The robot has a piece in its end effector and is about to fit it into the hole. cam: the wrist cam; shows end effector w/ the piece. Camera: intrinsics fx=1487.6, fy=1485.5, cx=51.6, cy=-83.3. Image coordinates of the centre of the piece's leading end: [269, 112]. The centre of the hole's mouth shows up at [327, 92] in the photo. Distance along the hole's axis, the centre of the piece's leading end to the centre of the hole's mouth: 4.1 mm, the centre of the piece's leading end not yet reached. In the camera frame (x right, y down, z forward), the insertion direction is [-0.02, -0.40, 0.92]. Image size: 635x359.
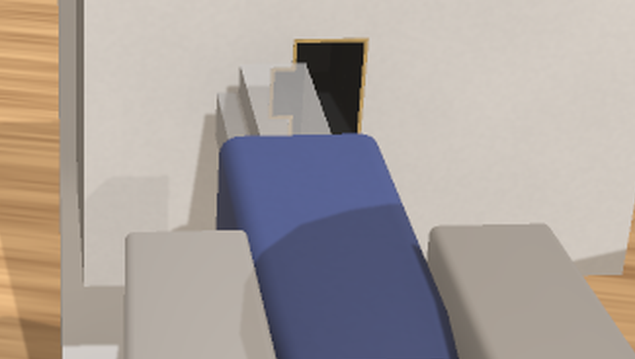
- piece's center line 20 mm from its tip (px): [304, 227]
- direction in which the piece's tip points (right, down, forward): [-0.02, -0.40, 0.92]
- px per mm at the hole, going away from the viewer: 8.2
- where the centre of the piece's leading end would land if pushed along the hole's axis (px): [263, 91]
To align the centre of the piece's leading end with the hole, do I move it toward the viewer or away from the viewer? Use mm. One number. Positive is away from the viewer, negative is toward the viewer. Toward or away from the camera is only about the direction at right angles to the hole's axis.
2.5
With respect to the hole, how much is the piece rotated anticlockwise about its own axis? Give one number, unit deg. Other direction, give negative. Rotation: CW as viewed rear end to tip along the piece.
0
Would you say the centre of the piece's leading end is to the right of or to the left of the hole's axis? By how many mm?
left, 6.3 mm
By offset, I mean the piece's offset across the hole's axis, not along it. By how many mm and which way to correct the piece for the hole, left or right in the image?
6.3 mm right
